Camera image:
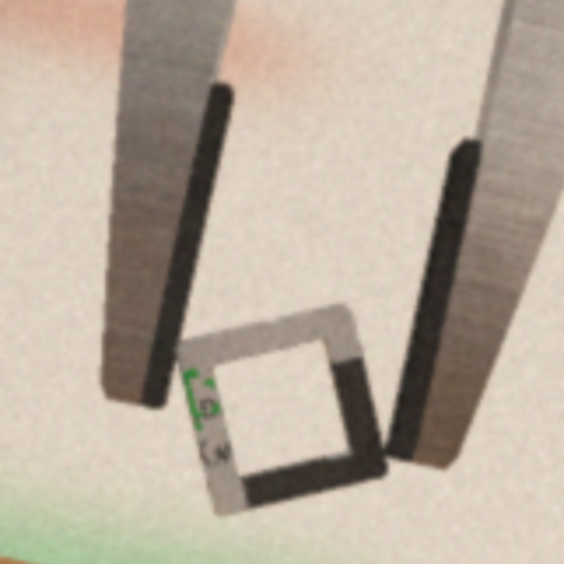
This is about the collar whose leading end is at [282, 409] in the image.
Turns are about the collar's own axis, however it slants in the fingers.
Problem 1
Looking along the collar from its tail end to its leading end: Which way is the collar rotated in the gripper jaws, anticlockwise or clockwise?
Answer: clockwise

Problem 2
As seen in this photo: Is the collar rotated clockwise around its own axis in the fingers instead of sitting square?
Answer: no
